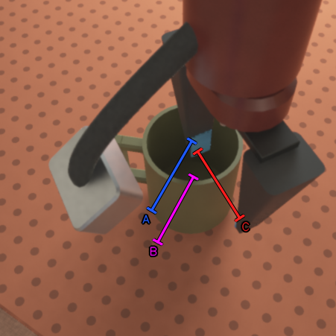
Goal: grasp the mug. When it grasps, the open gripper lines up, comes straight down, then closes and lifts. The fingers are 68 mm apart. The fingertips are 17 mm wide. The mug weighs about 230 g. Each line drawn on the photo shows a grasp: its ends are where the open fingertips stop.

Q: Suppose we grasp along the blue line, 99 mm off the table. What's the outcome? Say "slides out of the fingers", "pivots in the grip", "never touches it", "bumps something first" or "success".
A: never touches it
